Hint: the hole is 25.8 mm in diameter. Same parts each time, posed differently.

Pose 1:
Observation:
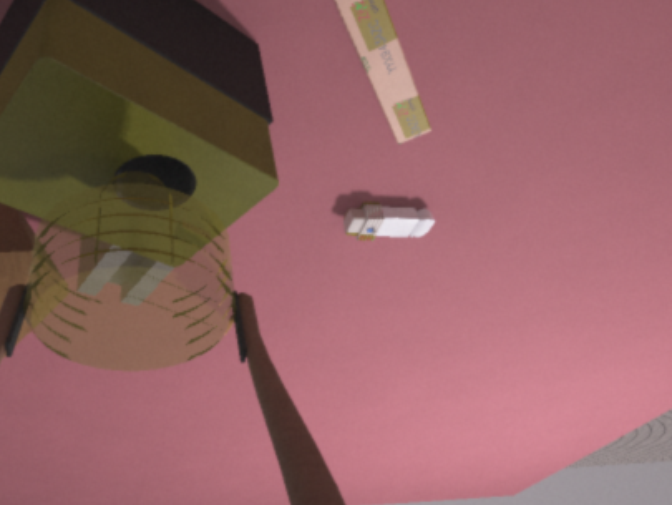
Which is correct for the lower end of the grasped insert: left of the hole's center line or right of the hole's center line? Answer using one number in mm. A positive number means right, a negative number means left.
-6.2
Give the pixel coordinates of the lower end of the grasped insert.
[136, 192]
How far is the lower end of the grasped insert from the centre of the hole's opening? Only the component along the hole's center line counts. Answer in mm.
3.8 mm

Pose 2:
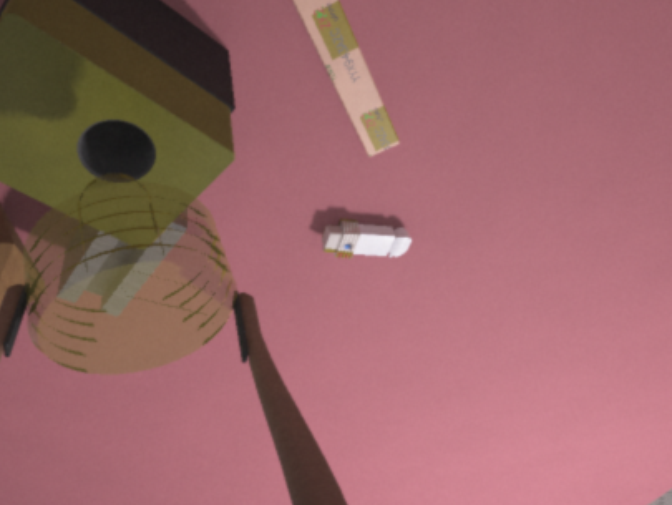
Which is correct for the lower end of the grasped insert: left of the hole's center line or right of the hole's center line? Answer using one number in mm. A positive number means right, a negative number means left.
0.3
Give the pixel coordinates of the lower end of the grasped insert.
[112, 195]
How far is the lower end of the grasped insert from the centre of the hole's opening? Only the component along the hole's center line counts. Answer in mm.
23.2 mm

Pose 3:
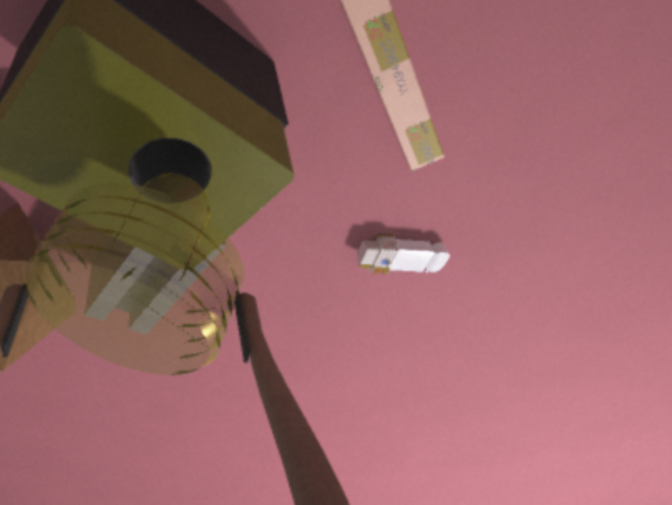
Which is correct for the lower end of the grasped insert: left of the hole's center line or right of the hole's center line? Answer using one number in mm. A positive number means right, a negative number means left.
3.3
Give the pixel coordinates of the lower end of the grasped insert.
[180, 194]
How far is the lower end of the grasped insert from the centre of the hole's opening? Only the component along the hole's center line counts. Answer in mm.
9.4 mm

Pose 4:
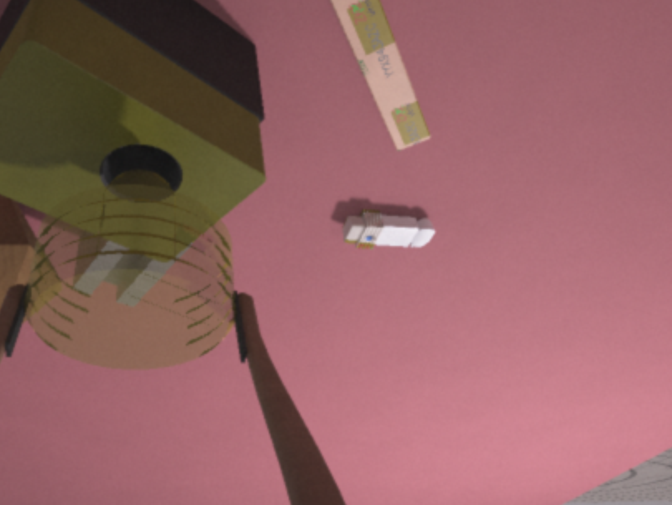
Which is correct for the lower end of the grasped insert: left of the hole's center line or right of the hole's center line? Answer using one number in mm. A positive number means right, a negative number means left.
0.0
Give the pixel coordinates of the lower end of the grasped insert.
[140, 190]
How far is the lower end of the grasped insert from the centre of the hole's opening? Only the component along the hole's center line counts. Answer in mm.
7.1 mm

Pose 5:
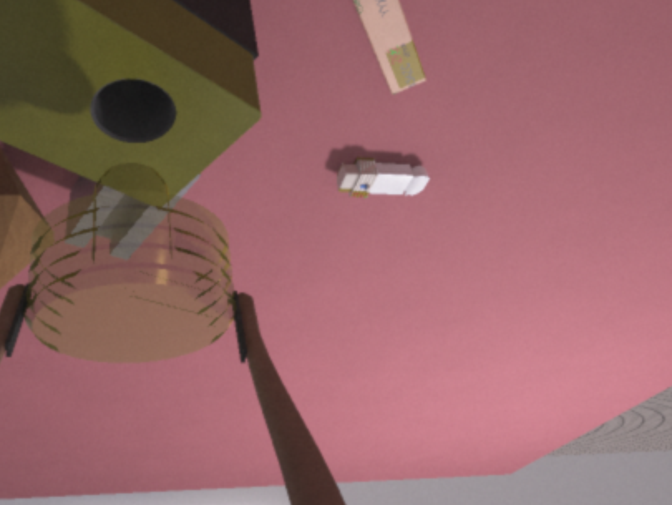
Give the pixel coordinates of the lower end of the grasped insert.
[131, 181]
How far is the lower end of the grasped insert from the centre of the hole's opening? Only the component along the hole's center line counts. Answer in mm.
20.5 mm

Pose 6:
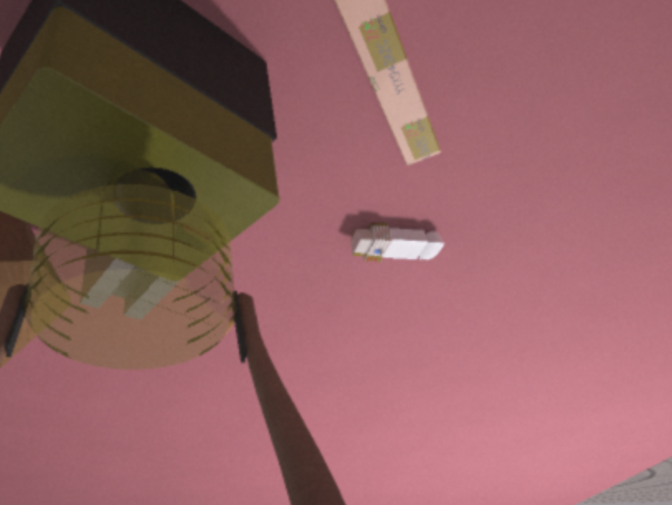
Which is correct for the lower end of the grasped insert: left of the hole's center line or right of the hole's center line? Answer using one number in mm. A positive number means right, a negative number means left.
-5.6
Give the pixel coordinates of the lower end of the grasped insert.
[137, 190]
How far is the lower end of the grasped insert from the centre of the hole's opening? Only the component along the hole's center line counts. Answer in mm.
0.3 mm

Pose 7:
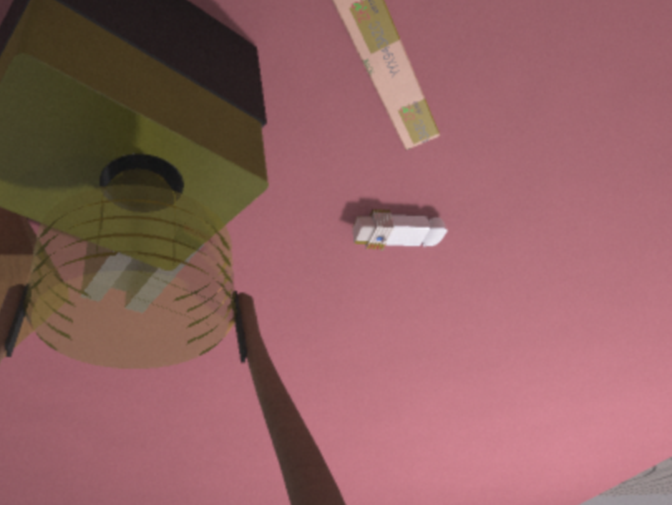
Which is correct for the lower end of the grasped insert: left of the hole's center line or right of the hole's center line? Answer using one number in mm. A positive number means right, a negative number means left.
-0.7
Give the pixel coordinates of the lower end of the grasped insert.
[139, 189]
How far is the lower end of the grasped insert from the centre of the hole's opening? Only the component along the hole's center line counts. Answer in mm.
2.6 mm

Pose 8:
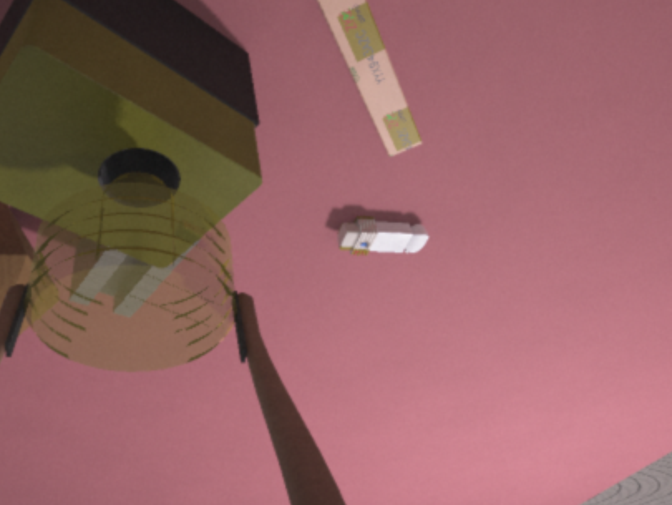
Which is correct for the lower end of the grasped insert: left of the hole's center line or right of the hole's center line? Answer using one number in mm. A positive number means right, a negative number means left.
0.0
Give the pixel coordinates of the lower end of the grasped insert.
[138, 193]
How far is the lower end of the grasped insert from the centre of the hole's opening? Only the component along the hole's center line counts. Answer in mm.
7.5 mm
